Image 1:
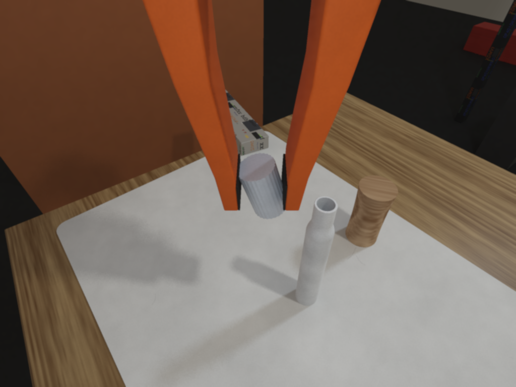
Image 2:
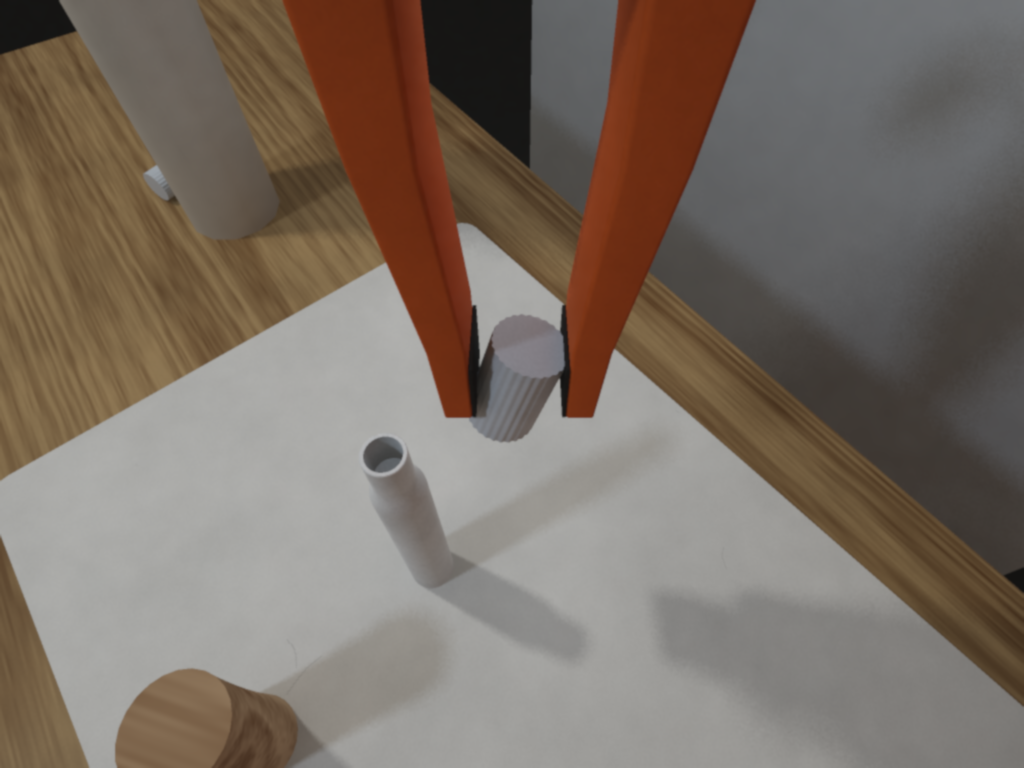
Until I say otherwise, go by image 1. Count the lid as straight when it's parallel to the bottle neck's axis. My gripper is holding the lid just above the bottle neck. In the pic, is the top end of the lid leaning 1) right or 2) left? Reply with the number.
2
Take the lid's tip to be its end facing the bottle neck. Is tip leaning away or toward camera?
away
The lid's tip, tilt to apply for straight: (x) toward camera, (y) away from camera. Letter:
x
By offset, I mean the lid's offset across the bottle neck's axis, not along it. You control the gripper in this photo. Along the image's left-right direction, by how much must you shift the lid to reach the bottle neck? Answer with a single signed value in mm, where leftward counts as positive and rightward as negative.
-32 mm
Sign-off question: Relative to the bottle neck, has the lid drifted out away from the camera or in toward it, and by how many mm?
In toward the camera, 15 mm
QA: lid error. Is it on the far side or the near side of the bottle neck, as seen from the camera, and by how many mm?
Near side, 15 mm
